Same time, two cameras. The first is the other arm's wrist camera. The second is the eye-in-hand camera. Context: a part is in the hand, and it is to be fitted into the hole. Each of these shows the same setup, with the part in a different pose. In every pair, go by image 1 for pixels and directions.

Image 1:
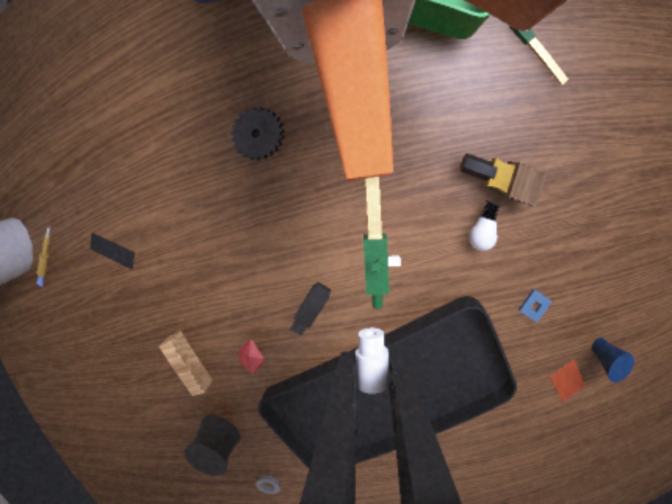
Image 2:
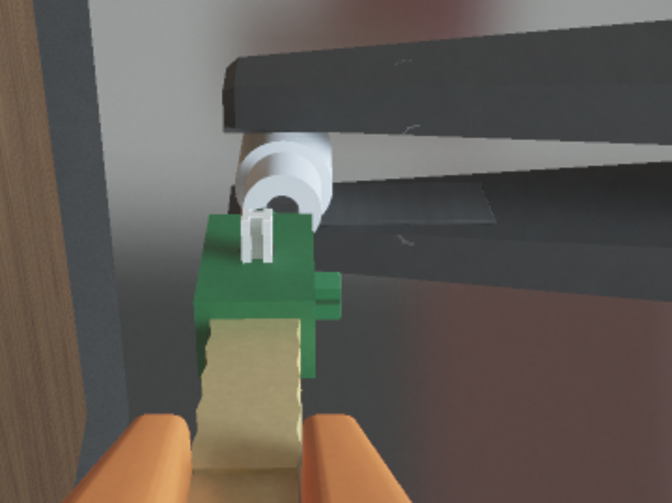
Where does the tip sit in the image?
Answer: [377, 307]

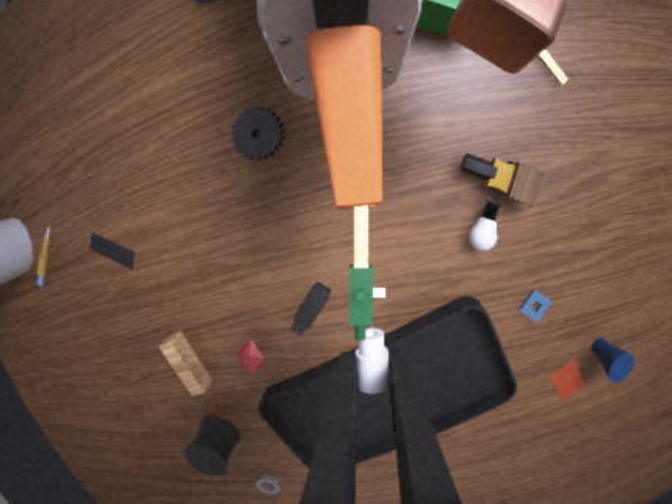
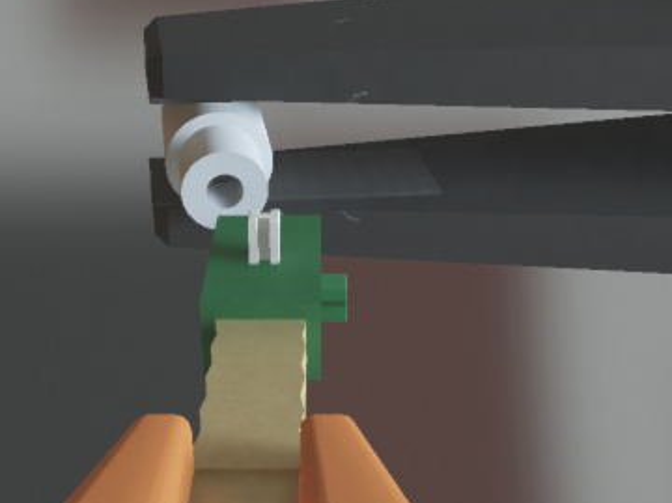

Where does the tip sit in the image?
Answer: [360, 339]

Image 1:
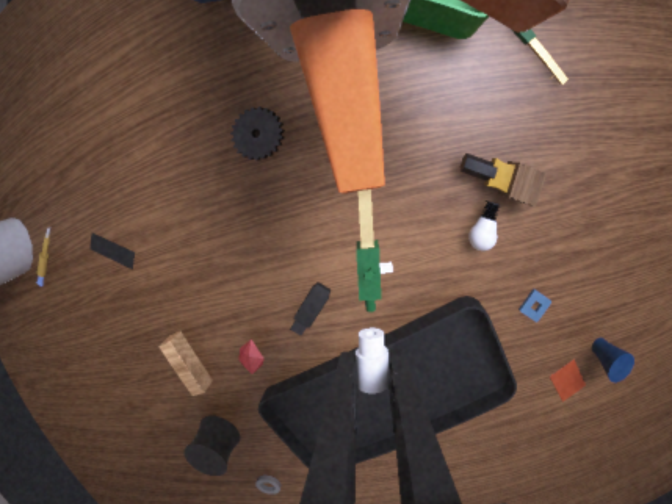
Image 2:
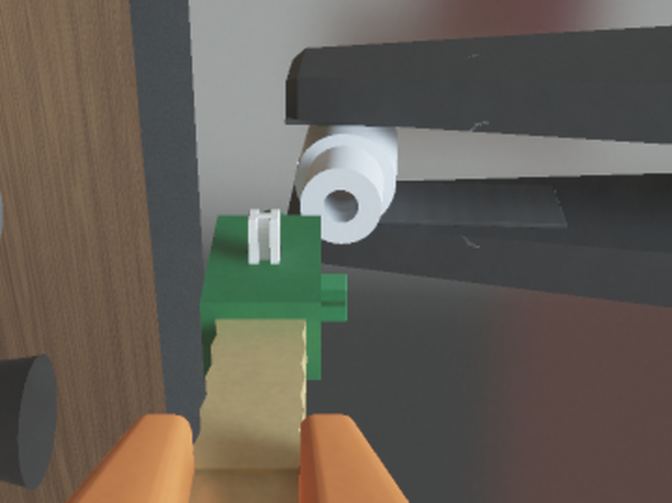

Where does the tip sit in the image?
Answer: [370, 310]
